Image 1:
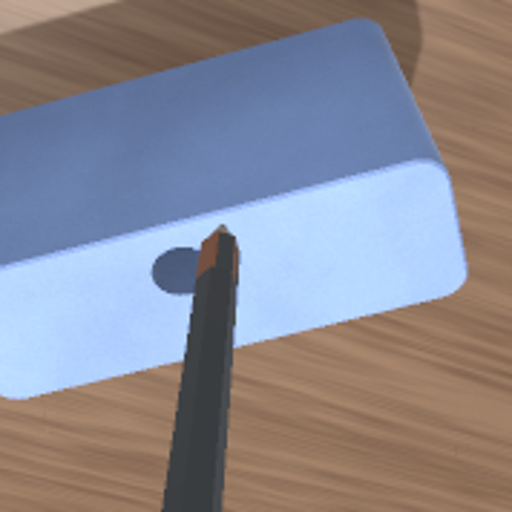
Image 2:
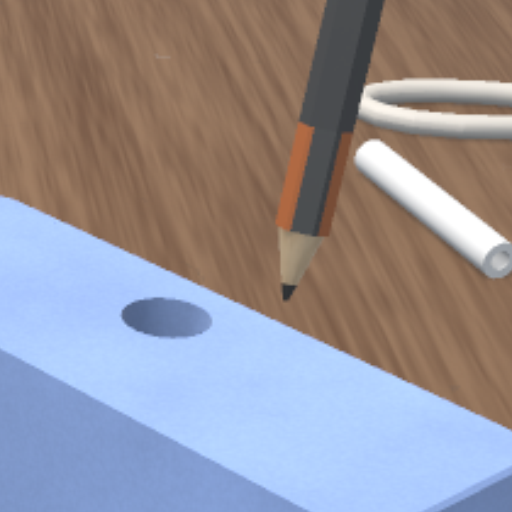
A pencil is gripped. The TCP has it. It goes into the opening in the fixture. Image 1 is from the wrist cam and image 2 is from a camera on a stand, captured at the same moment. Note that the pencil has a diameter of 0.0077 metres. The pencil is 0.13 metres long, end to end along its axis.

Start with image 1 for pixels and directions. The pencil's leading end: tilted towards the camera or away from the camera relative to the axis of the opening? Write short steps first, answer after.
If it were straight, the pencil would be seen about 38° from end-on
It's seen about 25° from end-on
Its back end leans 38 - 25 = 13° towards the camera, so its leading end points away from the camera
Answer: away

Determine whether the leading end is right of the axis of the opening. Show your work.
Leading end at (223, 225), opening at (182, 271)
Gap along the axis ≈ 3.6 mm
Pushed straight in, it lands at (221, 214)
Its miss has a component of 45.5 px right
Scale that way ≈ 4.88 px/mm
Offset = 45.5 / 4.88 = 9.3 mm
Answer: yes

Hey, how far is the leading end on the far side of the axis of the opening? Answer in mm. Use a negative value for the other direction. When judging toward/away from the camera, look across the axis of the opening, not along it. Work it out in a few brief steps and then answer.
Image 1: leading end at (223, 225), opening at (182, 271)
Image 2: leading end at (285, 300), opening at (166, 317)
Let g be the gap along the axis, d the offset away from image 1's camera, and s the offset to the right in image 1
s ≈ 9.3 mm
In image 1 it looks -8.3 mm out along the axis: 0.65 g + 0.76 d - 0.02 s = -8.3
In image 2 it looks 4.0 mm out along the axis: 0.9 g - 0.28 d - 0.33 s = 4.0
Solving: g = 3.6 mm, d = -13.7 mm
Answer: -13.7

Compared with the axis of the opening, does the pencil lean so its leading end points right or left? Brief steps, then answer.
Leading end at (223, 225)
50 mm back along its center line: (208, 358)
If it were straight, that would be at (252, 417)
The difference has a component of 36.7 px left
At about 6.29 px/mm, that's 36.7 / 6.29 = 5.8 mm
Its back end leans asin(5.8 / 50) = 7° that way, so its leading end points right
Answer: right

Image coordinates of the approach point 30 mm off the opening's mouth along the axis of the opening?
(193, 377)

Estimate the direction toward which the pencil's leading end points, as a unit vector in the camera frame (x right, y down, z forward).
[0.11, -0.30, 0.95]

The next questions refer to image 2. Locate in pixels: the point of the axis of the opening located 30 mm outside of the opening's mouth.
(187, 121)

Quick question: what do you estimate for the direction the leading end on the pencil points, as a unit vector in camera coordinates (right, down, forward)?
[-0.17, 0.94, 0.28]

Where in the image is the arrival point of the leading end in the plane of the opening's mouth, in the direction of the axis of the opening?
(282, 323)

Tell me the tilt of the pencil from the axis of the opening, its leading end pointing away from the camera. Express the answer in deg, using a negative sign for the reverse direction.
-14

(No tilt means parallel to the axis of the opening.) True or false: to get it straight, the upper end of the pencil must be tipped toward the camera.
True

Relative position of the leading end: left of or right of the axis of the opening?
right

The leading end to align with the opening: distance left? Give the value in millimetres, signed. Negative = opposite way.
16.4
